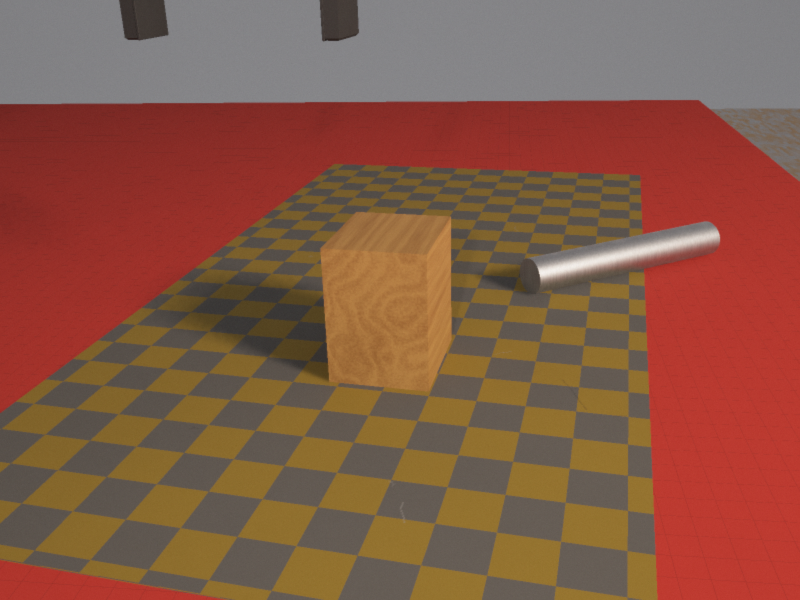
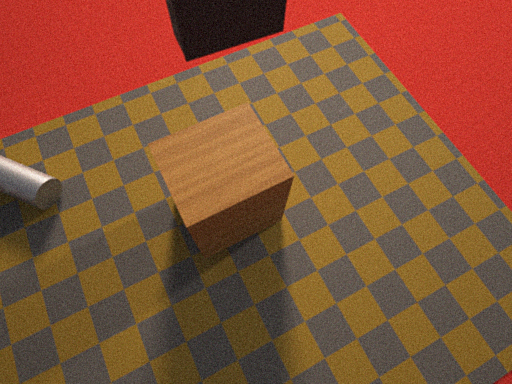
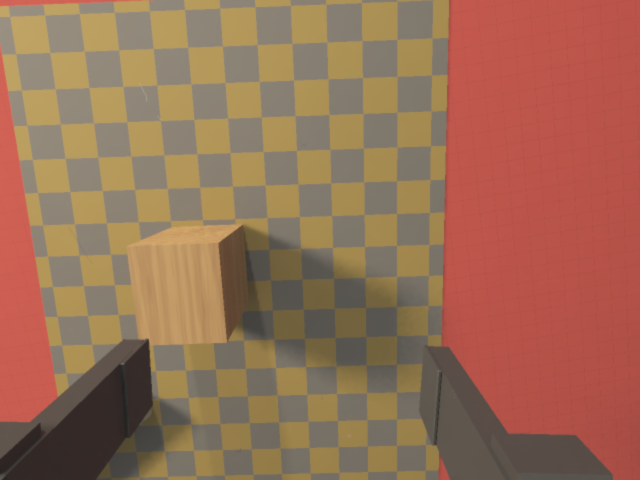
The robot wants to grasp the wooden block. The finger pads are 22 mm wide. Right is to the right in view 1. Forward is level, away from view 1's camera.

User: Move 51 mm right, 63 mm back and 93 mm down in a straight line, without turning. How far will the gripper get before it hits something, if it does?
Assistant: All the way
